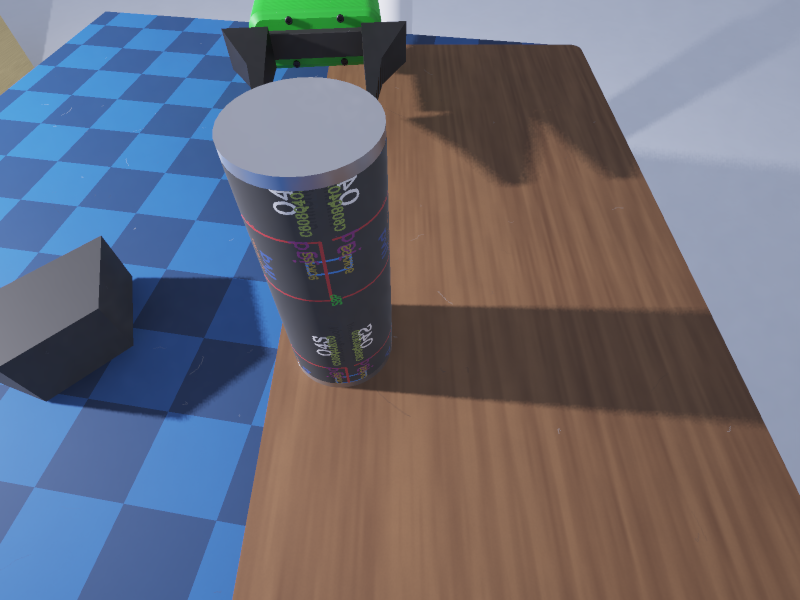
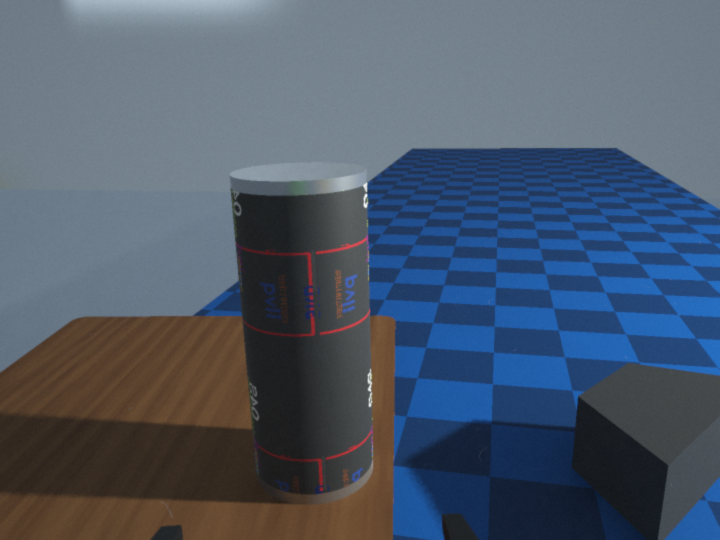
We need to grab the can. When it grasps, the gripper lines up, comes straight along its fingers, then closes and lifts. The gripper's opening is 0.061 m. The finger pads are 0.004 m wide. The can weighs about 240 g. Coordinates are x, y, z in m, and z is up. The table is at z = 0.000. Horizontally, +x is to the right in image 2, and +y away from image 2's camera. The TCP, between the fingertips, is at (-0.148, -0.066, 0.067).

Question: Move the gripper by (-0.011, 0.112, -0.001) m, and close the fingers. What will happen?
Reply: It's held firmly, and lifts cleanly.

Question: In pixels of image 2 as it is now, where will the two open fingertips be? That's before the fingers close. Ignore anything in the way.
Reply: (232, 341) and (380, 336)
